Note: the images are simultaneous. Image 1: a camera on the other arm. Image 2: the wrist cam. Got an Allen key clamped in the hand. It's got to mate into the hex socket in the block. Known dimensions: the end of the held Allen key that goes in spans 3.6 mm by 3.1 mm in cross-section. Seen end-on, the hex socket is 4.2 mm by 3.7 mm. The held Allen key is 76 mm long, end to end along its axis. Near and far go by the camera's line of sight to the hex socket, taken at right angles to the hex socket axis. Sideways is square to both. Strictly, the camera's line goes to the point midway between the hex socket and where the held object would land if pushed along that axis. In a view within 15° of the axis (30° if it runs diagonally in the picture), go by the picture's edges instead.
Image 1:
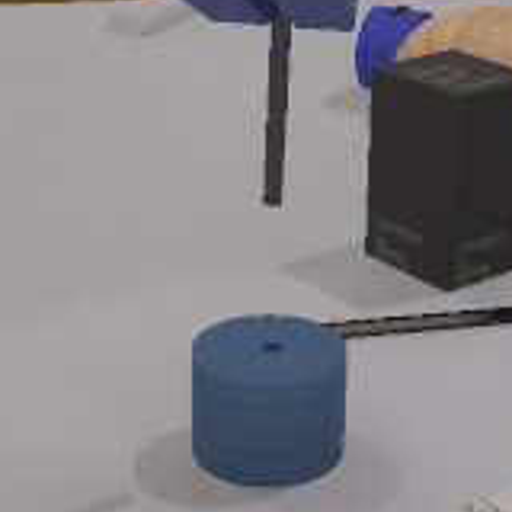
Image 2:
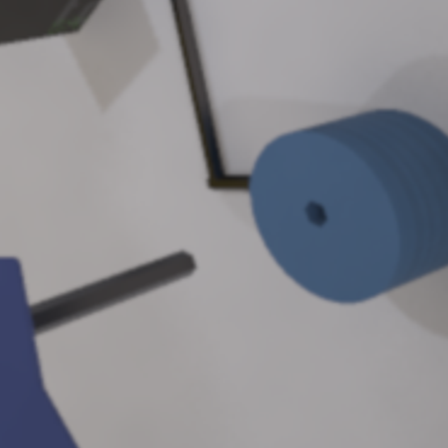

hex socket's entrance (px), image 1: (271, 347)
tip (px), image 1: (272, 203)
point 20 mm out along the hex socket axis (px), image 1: (273, 239)
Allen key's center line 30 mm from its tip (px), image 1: (280, 31)
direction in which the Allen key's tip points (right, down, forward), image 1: [-0.06, 0.89, 0.45]
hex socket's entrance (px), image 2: (315, 213)
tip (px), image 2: (188, 262)
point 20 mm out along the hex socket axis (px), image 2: (219, 246)
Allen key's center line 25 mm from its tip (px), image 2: (47, 314)
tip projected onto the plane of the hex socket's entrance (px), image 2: (321, 216)
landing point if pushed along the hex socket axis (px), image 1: (270, 350)

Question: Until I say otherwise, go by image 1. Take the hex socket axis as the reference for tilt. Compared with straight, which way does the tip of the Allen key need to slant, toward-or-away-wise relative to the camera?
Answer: Toward the camera

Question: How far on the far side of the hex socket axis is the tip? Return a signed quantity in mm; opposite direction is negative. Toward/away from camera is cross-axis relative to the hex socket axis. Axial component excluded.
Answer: -1

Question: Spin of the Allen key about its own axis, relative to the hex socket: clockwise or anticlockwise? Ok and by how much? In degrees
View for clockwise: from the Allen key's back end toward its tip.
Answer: Unclear from this view: somewhere between 17° clockwise and 10° anticlockwise. A closer look or another angle would help.

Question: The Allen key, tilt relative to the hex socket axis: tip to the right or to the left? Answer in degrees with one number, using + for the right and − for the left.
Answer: -2

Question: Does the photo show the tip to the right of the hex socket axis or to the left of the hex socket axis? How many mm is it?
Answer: 0 mm

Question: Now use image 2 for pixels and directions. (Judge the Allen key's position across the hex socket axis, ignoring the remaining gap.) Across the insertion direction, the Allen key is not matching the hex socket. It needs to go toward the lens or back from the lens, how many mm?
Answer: Back from the lens, 1 mm.
